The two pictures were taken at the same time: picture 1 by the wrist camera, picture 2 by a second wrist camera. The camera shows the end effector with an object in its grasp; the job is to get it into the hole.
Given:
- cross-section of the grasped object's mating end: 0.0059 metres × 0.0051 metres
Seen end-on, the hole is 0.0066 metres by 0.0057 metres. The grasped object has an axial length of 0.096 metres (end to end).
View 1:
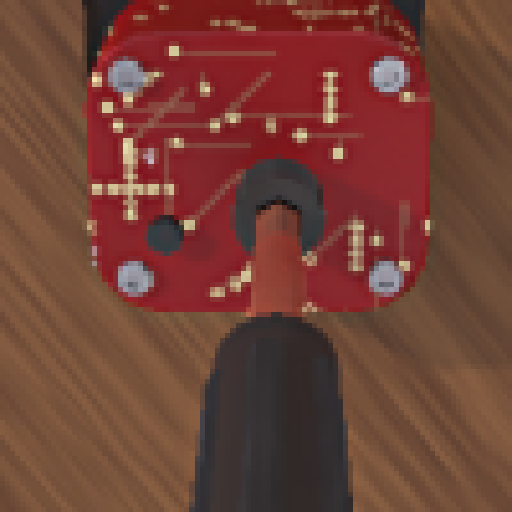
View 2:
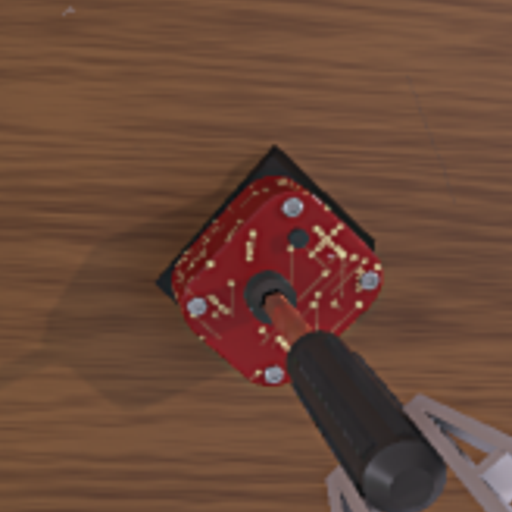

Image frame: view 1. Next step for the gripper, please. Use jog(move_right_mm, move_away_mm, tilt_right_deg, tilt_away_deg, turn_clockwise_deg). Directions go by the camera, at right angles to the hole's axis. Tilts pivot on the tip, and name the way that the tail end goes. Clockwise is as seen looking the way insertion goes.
jog(0.0, 0.2, 0, 0, 0)
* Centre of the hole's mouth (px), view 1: [278, 221]
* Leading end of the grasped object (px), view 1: [278, 224]
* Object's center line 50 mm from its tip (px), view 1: [275, 421]
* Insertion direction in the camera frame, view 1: [0.01, -0.32, 0.95]
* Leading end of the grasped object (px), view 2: [275, 303]
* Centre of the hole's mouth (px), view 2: [273, 301]
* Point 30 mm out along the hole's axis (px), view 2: [303, 342]
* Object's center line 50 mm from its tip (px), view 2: [330, 378]
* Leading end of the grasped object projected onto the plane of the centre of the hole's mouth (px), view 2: [274, 302]
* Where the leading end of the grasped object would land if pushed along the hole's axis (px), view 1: [278, 220]
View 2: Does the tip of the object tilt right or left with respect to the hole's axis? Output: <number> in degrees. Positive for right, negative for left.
-0.1
